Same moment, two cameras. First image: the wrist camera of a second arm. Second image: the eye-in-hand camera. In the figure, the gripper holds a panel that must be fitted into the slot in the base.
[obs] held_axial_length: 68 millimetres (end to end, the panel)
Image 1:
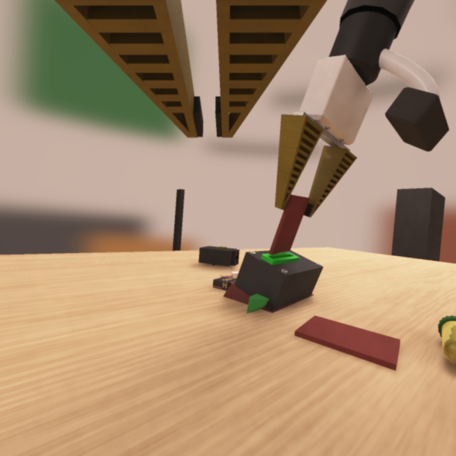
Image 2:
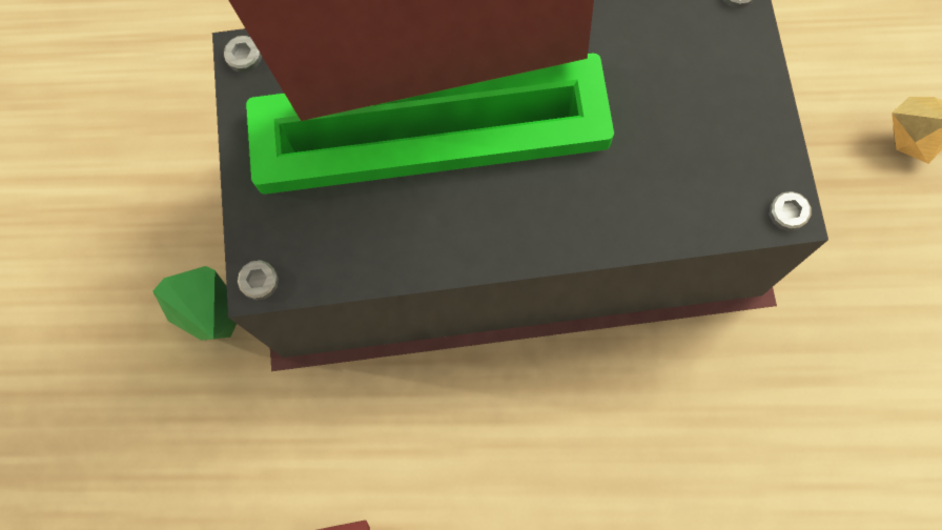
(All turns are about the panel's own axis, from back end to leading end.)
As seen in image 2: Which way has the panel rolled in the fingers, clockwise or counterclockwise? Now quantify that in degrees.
counterclockwise, 11.4 degrees
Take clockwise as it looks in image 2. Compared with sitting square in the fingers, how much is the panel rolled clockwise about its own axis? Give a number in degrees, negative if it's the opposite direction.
-11.4
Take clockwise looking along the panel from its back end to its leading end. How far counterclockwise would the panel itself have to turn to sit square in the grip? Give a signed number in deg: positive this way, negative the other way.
-11.4
